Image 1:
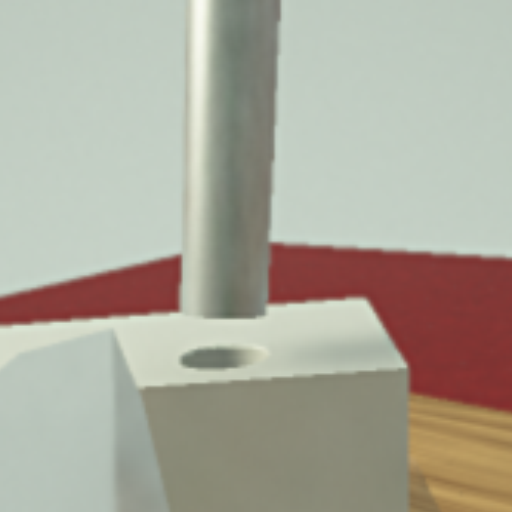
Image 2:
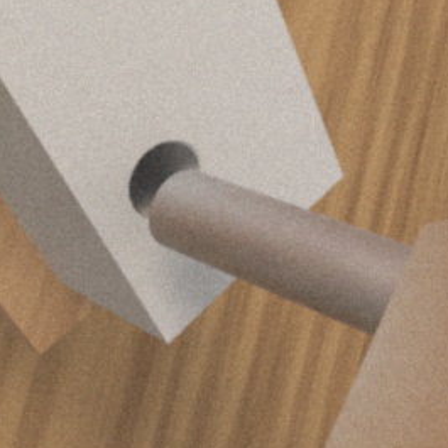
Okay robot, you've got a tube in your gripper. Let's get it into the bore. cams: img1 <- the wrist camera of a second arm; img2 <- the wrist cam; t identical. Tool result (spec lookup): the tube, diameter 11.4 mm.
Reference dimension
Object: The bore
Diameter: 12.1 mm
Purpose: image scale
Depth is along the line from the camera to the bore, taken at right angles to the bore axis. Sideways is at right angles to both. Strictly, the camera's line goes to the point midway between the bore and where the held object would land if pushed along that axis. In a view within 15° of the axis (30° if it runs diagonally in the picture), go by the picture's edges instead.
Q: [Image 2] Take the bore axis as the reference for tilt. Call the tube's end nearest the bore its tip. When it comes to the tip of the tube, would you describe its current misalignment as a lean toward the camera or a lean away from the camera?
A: Toward
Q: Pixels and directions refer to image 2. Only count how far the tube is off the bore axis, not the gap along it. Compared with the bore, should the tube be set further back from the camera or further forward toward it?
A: Further back
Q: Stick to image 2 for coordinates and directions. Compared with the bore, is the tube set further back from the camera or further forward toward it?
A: Further forward
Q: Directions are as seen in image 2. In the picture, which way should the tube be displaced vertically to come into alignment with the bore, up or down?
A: Up
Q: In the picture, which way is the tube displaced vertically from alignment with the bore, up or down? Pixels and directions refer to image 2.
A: Down
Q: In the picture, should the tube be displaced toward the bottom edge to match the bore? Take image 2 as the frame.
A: No
